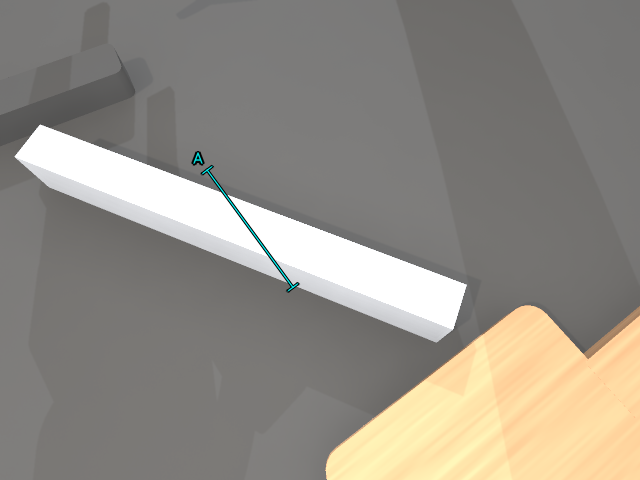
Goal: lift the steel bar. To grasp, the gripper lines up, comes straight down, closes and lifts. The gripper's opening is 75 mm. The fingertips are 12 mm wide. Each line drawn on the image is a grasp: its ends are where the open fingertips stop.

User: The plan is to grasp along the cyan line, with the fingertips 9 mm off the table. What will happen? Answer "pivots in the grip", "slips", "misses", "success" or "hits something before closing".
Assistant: hits something before closing
